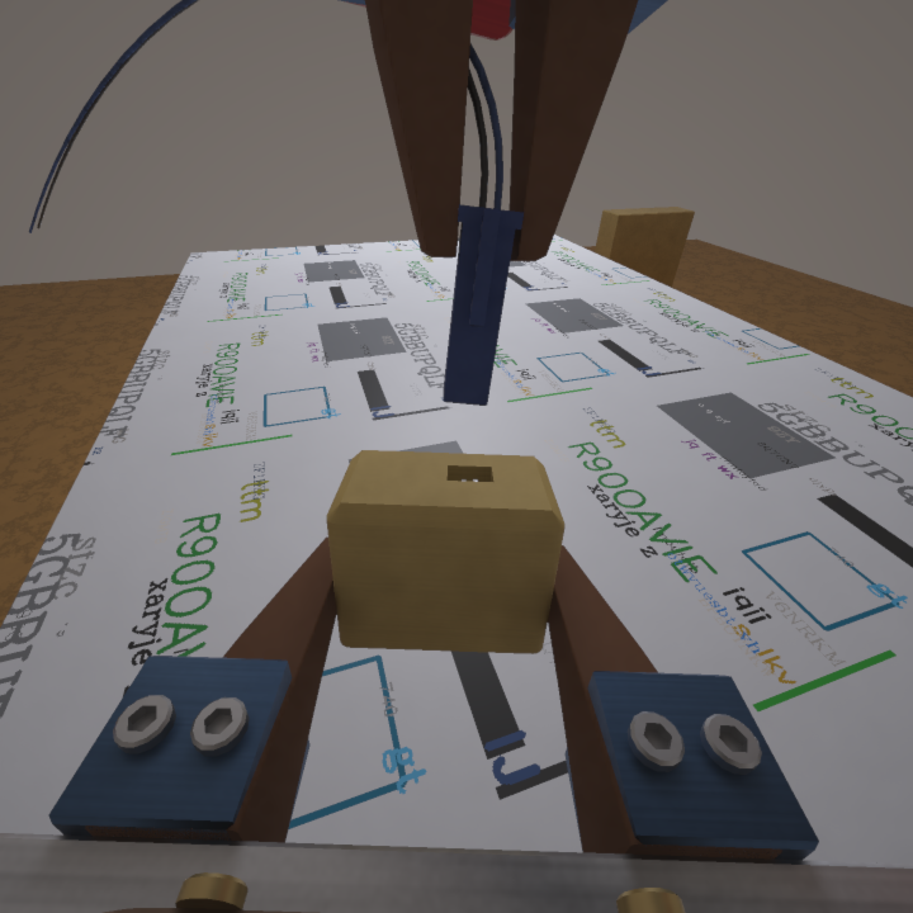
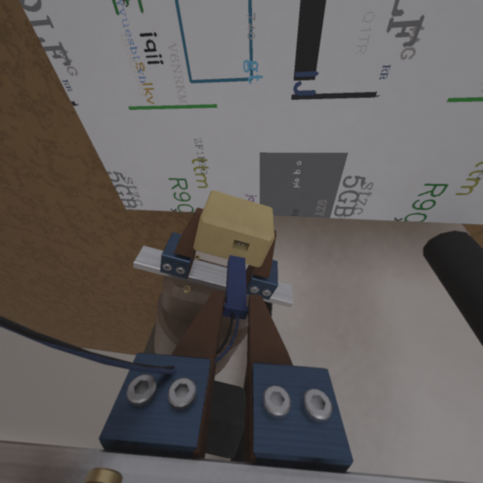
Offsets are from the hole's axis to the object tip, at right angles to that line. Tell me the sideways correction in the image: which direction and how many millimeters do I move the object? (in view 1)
Right, 2 mm
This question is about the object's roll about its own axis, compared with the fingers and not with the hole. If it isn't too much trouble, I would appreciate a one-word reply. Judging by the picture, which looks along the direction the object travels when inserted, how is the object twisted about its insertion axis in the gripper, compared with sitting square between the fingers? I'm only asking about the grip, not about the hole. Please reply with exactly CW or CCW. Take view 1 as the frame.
CW
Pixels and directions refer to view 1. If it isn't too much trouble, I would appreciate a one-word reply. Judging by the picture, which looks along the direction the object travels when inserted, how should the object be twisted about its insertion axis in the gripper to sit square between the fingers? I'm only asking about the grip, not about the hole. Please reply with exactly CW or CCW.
CCW
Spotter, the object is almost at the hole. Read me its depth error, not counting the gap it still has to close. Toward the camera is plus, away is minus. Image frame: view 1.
-2 mm
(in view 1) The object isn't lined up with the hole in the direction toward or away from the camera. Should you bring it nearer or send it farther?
Nearer
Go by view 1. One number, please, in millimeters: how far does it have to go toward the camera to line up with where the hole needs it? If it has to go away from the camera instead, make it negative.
+2 mm
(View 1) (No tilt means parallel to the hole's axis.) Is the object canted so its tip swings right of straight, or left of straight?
Left
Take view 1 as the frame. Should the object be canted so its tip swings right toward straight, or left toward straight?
Right
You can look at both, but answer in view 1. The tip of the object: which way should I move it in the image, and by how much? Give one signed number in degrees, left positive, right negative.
-4°
